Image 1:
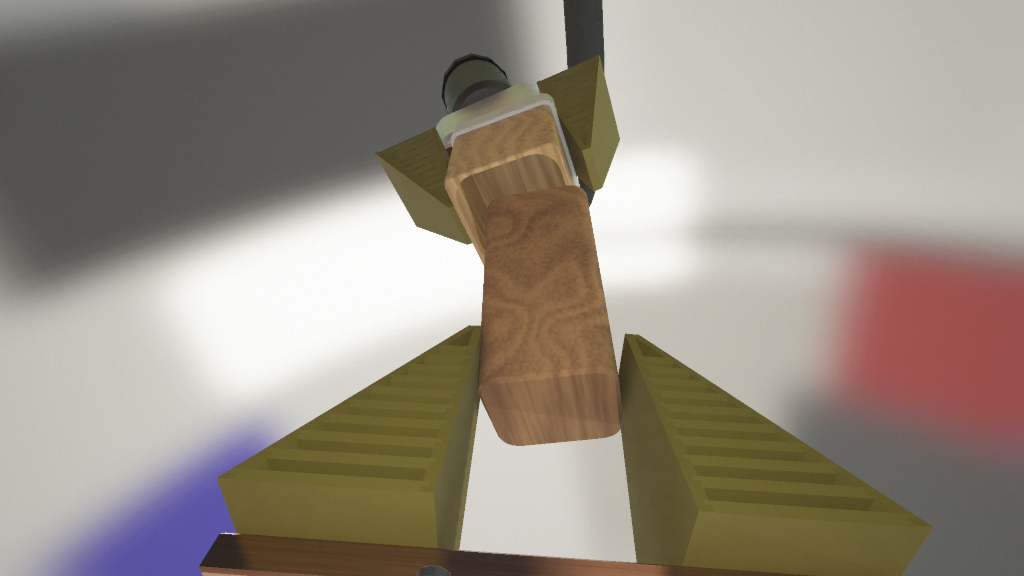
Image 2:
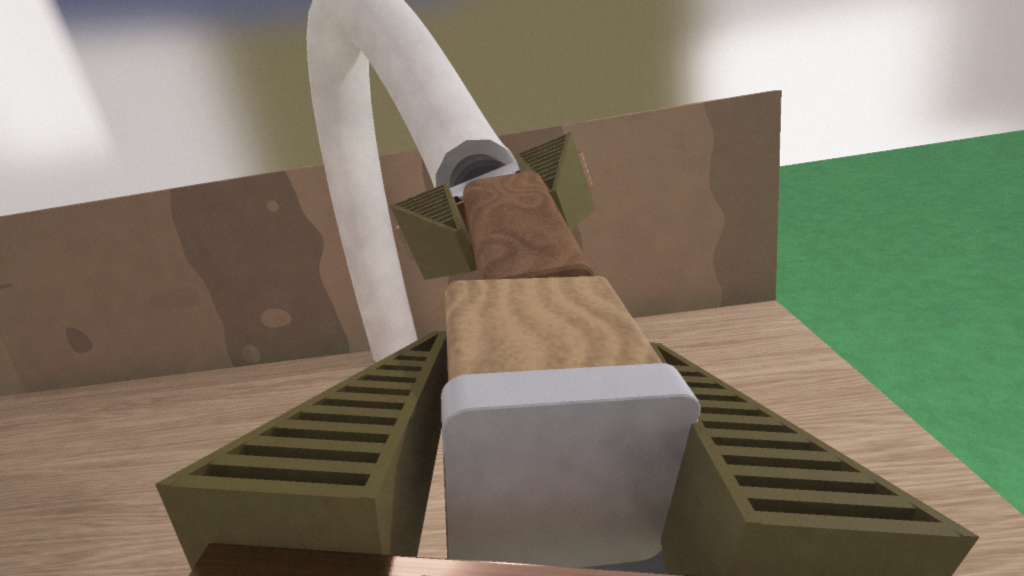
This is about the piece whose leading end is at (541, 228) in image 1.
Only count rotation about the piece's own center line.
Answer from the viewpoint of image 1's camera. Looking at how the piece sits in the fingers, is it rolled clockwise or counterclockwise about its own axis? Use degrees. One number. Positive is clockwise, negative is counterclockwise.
-12
